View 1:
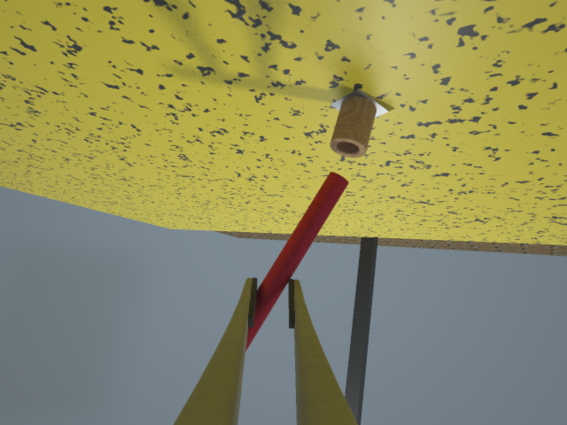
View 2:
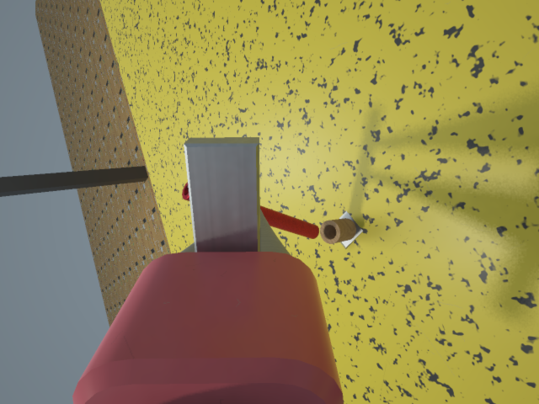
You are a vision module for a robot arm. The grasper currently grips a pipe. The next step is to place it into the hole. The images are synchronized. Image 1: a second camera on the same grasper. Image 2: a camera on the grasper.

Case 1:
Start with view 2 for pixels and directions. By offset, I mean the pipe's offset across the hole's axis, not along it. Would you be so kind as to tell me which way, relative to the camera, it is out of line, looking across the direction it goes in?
Away from the camera
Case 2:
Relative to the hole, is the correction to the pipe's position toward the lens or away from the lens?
Toward the lens
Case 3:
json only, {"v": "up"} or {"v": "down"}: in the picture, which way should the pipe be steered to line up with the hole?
{"v": "down"}
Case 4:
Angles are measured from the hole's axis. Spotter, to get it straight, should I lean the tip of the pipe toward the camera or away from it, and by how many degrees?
Away from the camera, 2.2°
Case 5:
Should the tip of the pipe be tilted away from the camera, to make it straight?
Yes
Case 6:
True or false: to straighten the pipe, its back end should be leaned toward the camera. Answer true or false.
true
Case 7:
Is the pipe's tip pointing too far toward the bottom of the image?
Yes
